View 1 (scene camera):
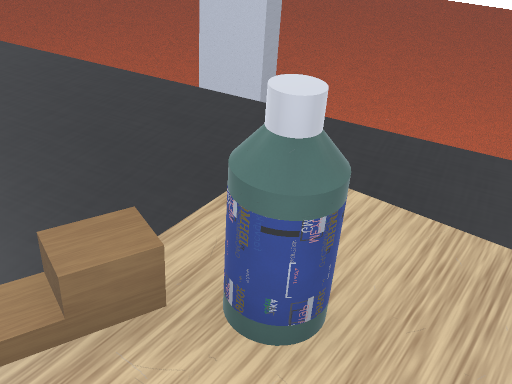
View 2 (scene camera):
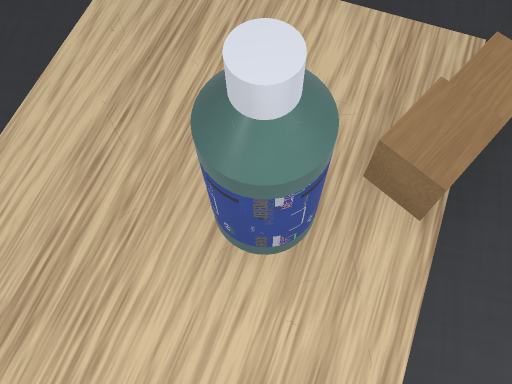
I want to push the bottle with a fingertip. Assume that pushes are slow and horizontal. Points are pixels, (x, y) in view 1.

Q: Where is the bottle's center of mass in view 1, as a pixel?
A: (282, 228)
